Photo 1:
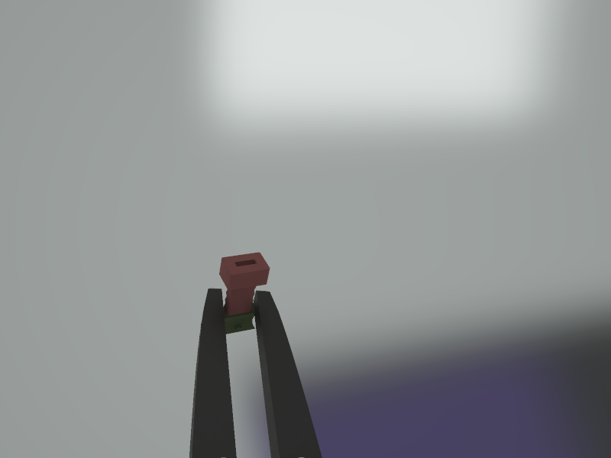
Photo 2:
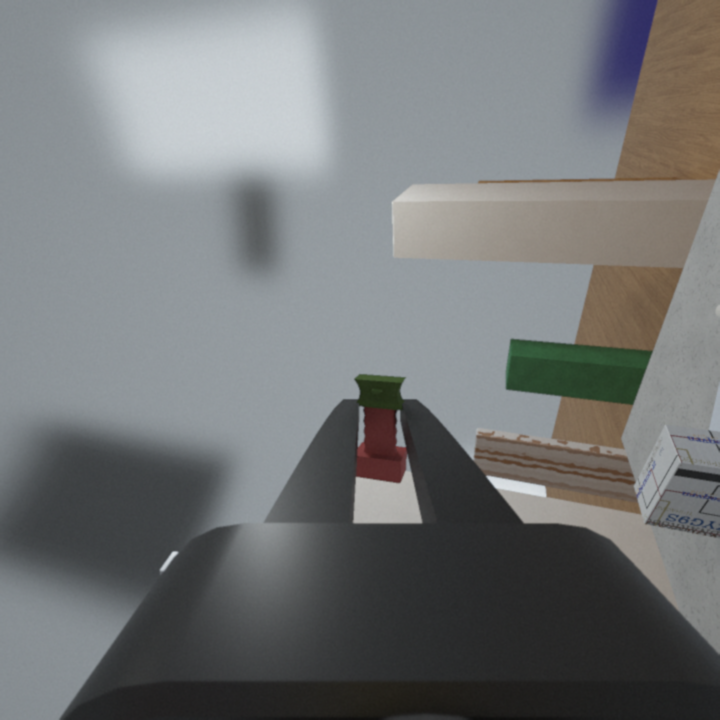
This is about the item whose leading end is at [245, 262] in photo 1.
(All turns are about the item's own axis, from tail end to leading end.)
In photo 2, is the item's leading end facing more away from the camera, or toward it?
Away
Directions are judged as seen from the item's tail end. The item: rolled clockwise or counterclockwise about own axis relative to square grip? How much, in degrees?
Clockwise, 17°
